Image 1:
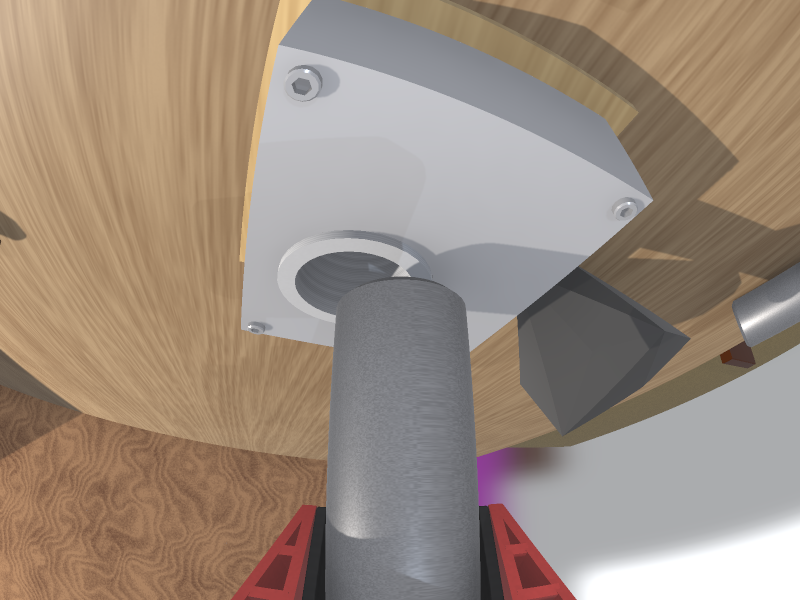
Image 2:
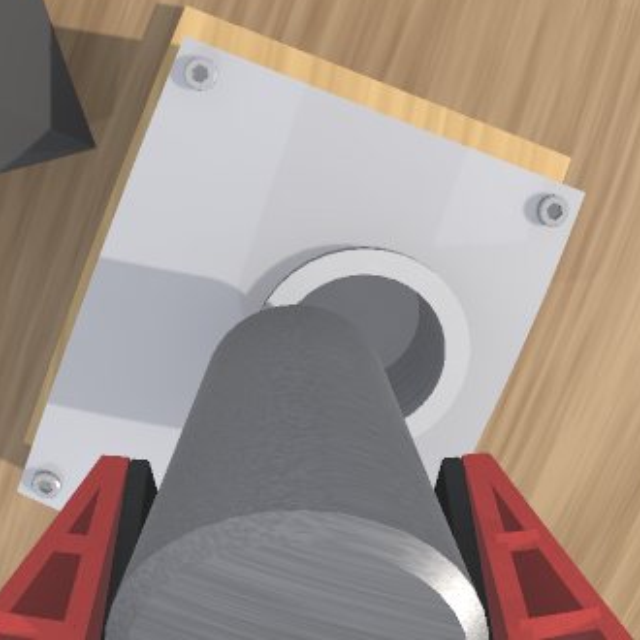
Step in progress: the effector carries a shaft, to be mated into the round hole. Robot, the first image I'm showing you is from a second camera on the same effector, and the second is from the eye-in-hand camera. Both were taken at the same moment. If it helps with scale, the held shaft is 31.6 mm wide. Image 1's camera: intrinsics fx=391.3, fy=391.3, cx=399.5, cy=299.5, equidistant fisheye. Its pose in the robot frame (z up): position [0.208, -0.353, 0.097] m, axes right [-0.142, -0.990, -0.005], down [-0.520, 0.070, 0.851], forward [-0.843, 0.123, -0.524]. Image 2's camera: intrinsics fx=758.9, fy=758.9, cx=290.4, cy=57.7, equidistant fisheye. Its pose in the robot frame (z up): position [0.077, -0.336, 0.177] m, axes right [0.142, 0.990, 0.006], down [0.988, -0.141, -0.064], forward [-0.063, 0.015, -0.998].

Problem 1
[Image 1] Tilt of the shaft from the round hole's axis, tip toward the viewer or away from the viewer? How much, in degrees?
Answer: 3° toward

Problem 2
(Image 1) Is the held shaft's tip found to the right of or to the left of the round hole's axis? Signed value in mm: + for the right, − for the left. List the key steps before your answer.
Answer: Tip at (401, 306), round hole at (354, 289)
Gap along the axis ≈ 7.2 mm
Pushed straight in, it lands at (401, 282)
Its miss has a component of 46.7 px to the right
Scale that way ≈ 3.84 px/mm
Offset = 46.7 / 3.84 = 12.2 mm
Answer: 12.2

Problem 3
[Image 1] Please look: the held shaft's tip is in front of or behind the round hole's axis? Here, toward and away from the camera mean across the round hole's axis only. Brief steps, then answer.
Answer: Image 1: tip at (401, 306), round hole at (354, 289)
Image 2: tip at (295, 386), round hole at (361, 356)
Let g be the gap along the axis, d the offset away from image 1's camera, and s the offset to the right in image 1
s ≈ 12.2 mm
In image 1 it looks 3.3 mm out along the axis: 0.84 g + 0.54 d - 0.04 s = 3.3
In image 2 it looks 2.1 mm out along the axis: 0.34 g - 0.88 d - 0.33 s = 2.1
Solving: g = 7.2 mm, d = -4.2 mm
Answer: in front

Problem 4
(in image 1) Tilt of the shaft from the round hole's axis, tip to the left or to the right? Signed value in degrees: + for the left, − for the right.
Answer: 1
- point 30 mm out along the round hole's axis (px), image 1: (346, 398)
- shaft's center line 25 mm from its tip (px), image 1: (401, 406)
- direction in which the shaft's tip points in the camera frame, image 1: [0.00, -0.88, 0.48]
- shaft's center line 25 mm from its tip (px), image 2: (295, 438)
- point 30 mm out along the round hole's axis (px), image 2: (380, 418)
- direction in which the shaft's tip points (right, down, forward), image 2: [0.00, 0.11, 0.99]
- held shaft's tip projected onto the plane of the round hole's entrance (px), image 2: (294, 373)
